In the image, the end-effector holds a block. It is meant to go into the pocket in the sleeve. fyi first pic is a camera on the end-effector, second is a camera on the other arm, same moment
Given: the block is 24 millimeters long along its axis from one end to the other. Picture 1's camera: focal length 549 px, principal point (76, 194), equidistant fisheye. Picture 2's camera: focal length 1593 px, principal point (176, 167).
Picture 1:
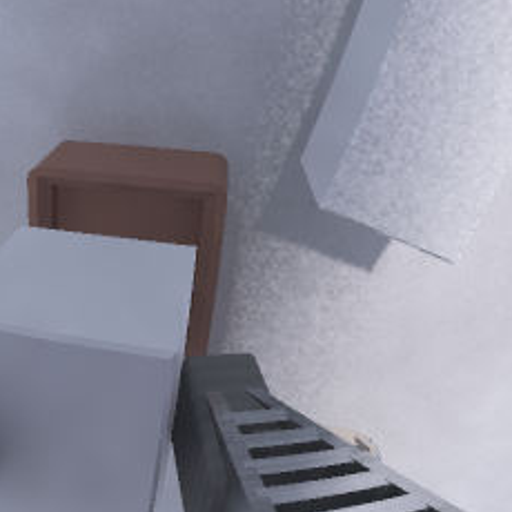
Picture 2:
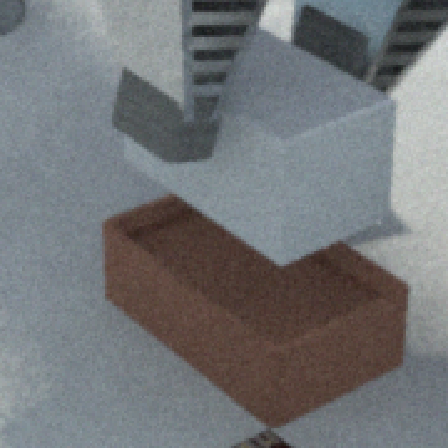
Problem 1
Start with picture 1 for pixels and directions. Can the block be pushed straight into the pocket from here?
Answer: Yes. It's lined up and straight, so guide it straight in.
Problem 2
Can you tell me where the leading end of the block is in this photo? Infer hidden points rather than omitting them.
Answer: (102, 362)
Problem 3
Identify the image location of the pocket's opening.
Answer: (119, 315)
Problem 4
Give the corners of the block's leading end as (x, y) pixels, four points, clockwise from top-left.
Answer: (26, 228), (192, 248), (163, 465), (37, 441)
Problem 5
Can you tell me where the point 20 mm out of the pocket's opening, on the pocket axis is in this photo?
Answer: (92, 388)
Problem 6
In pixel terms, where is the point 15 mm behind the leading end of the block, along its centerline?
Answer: (76, 428)
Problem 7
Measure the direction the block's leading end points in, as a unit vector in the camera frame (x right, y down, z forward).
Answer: [0.27, -0.35, 0.90]
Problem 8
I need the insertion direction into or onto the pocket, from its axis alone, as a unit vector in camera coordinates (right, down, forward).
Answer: [0.26, -0.35, 0.90]
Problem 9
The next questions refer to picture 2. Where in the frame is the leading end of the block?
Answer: (252, 190)
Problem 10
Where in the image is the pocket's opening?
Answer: (250, 254)
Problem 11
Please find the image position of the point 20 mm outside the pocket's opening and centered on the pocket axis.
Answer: (252, 160)
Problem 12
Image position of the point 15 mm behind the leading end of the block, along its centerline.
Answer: (253, 117)
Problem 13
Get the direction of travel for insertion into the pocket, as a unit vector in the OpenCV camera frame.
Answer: [0.00, 0.87, 0.50]
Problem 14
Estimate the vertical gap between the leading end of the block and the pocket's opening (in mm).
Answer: 13.7
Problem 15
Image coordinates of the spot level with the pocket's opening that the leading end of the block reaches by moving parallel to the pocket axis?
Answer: (251, 254)
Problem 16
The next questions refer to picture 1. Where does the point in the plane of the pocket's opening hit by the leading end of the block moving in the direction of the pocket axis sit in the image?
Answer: (119, 315)
